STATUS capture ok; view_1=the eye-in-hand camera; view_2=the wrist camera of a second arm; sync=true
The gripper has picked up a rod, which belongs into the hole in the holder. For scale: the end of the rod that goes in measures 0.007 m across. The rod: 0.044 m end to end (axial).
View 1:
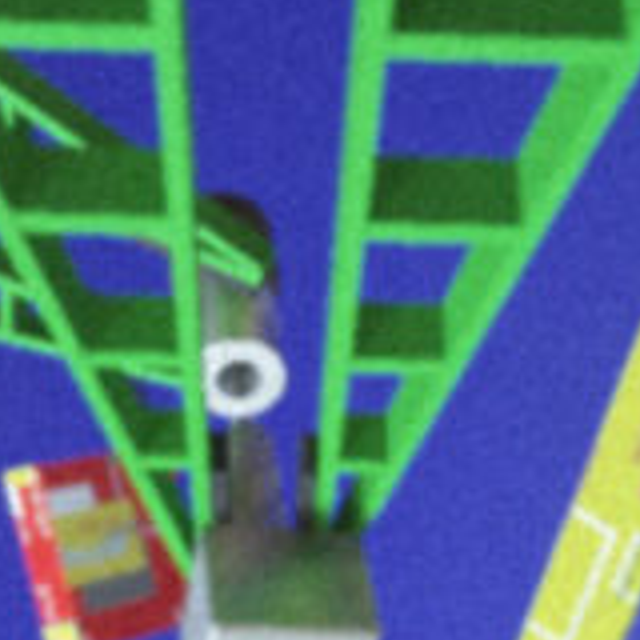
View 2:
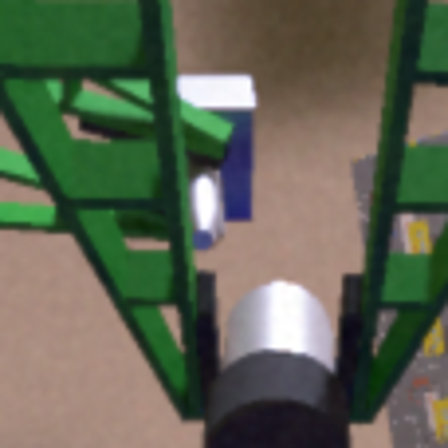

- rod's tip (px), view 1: (243, 425)
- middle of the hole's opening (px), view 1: (239, 380)
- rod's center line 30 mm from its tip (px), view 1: (268, 593)
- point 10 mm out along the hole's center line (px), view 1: (245, 428)
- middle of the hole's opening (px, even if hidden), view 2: (278, 333)
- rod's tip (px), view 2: (202, 240)
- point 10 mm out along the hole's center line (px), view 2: (278, 299)
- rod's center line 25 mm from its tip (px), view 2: (198, 175)
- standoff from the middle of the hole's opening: 21.6 mm
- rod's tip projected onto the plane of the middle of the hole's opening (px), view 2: (192, 307)
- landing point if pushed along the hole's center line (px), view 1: (228, 313)
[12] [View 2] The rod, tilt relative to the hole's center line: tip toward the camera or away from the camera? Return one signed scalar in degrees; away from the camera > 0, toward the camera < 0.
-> 0
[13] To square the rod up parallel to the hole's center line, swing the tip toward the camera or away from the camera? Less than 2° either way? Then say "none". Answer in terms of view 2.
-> none
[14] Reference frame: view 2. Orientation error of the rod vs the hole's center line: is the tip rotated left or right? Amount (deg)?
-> right, 4°
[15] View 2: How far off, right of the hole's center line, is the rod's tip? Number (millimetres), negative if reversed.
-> -11.4
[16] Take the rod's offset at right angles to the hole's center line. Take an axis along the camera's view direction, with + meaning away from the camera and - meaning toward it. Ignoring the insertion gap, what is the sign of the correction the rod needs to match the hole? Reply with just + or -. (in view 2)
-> +
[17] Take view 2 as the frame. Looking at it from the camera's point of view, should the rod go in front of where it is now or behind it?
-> behind
